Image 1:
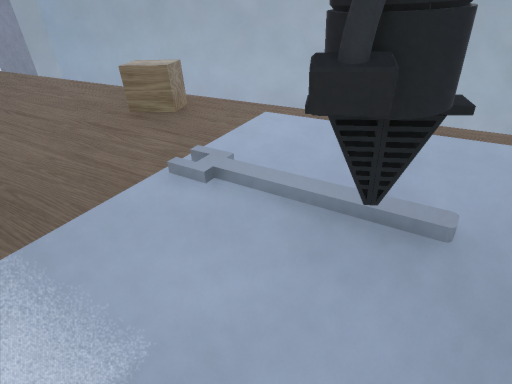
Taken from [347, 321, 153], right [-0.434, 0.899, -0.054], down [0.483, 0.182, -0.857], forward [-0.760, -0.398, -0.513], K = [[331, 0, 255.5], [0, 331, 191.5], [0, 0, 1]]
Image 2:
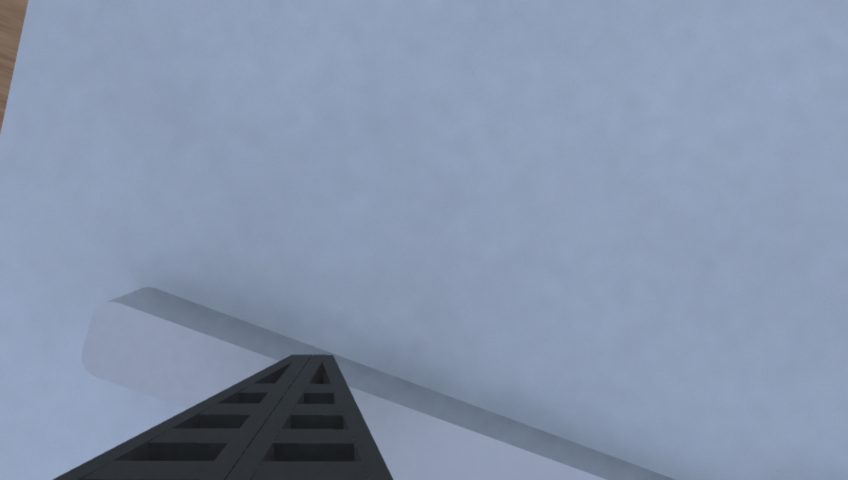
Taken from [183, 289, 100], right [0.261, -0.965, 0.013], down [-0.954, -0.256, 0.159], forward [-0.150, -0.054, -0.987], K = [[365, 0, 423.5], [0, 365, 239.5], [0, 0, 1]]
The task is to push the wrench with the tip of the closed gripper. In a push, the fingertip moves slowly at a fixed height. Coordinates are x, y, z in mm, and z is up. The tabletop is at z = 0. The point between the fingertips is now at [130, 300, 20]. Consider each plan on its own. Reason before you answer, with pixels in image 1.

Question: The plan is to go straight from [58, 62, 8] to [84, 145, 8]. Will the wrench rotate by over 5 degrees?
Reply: Center of mass: [279, 182]
Path: [173, 140] to [221, 158]
The line of the push goes through the center of mass.
That leaves almost no lever to turn it.
Answer: No.

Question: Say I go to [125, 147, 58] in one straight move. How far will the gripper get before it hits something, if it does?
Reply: Path of the gripper's tip: [369, 199] to [192, 126]
Height above the table: 20 mm to 58 mm
Nothing is in the way.
Answer: All the way

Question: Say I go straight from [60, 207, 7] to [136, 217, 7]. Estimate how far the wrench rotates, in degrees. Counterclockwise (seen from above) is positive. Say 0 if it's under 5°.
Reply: Center of mass: [279, 182]
Path: [285, 158] to [263, 197]
Looking along the push, its line passes 6 mm right of the center of mass.
Pushing on the right turns it counterclockwise.
Answer: 19

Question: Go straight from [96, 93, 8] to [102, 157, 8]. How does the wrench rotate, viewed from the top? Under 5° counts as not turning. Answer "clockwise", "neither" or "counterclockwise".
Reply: Center of mass: [279, 182]
Path: [174, 156] to [222, 167]
The line of the push goes through the center of mass.
That leaves almost no lever to turn it.
Answer: neither
